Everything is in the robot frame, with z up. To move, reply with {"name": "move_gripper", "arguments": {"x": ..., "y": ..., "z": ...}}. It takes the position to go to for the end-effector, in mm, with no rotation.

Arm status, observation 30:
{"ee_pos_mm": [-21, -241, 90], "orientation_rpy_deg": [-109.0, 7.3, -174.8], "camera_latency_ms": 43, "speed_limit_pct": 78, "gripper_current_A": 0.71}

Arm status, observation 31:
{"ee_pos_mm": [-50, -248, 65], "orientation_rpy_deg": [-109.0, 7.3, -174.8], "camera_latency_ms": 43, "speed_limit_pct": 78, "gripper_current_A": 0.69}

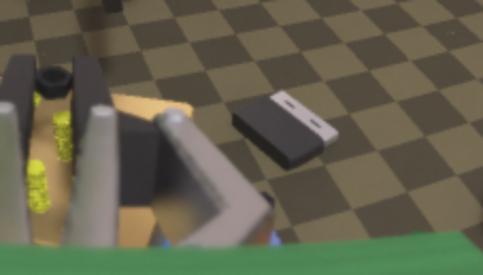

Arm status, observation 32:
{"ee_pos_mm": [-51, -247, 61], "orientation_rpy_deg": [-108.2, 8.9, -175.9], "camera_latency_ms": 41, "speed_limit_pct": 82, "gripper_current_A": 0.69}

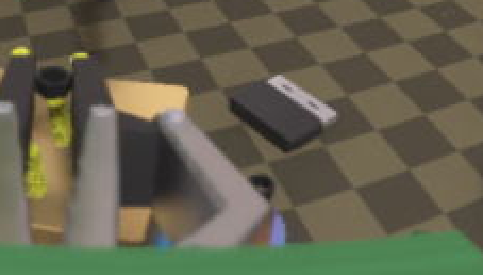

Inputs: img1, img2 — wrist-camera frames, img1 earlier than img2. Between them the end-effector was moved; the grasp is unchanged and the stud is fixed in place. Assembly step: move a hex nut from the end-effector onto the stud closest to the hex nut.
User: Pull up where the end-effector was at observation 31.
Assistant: [-50, -248, 65]
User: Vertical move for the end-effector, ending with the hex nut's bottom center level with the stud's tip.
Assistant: {"name": "move_gripper", "arguments": {"x": -51, "y": -247, "z": 55}}
